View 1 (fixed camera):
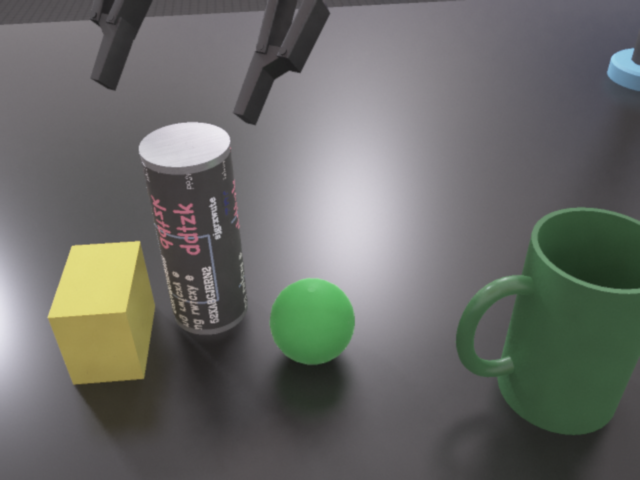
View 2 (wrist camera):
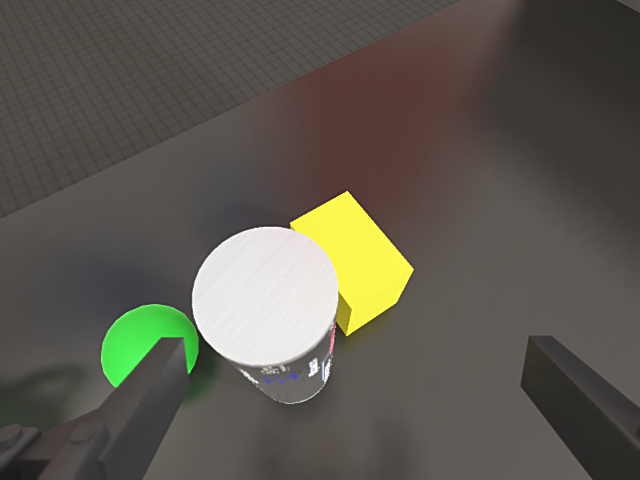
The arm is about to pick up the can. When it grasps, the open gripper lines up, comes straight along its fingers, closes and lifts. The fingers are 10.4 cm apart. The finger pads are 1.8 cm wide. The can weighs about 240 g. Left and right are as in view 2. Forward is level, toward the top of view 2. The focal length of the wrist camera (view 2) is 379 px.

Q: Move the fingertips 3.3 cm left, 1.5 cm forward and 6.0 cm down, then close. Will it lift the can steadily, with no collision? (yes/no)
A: yes

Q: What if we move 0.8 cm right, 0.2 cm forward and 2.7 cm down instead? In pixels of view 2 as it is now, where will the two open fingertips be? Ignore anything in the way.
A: (231, 369) and (508, 369)

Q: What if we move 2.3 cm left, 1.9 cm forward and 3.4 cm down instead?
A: (165, 331) and (417, 330)

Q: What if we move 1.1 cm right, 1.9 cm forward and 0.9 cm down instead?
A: (233, 312) and (528, 311)

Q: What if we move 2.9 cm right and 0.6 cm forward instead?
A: (280, 342) and (610, 341)

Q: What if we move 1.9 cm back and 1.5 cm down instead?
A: (192, 433) and (517, 432)

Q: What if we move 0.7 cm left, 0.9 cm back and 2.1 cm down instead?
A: (182, 399) and (482, 399)
